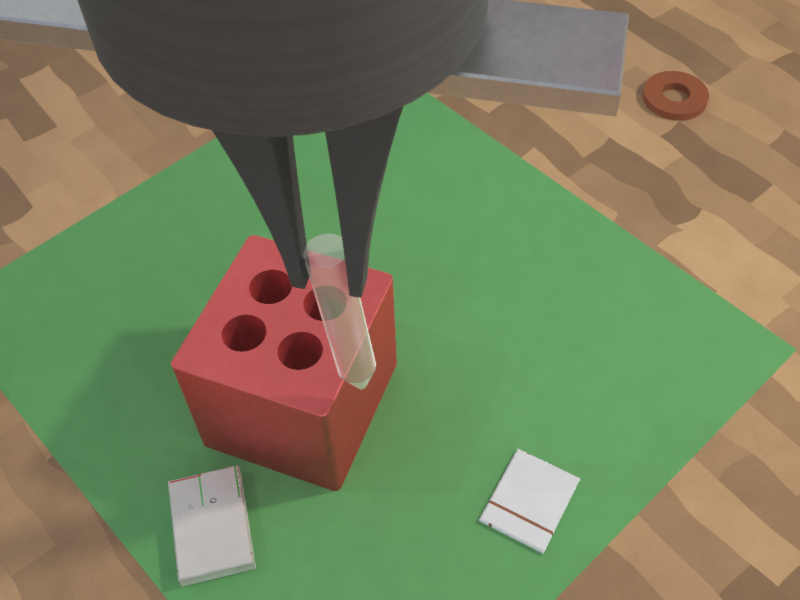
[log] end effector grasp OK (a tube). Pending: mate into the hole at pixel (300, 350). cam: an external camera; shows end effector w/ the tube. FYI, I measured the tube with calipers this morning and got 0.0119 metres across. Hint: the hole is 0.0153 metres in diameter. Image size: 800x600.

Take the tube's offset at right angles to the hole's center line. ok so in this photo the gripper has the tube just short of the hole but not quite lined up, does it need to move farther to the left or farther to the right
farther to the left
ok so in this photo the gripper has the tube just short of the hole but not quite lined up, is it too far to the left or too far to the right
too far to the right
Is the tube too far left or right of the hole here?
right
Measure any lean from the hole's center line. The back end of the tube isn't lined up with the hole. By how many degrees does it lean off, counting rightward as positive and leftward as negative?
-5°
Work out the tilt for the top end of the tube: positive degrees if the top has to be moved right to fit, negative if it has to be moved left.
+5°
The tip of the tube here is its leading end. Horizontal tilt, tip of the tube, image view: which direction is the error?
Right
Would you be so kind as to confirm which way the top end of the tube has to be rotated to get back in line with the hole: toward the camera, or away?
Toward
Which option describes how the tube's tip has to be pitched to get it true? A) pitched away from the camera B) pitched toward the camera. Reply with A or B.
A
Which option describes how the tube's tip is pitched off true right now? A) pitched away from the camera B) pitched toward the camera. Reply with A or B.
B
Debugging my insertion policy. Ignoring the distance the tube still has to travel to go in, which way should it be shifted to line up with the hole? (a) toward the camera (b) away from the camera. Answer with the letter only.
b
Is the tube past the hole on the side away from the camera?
No
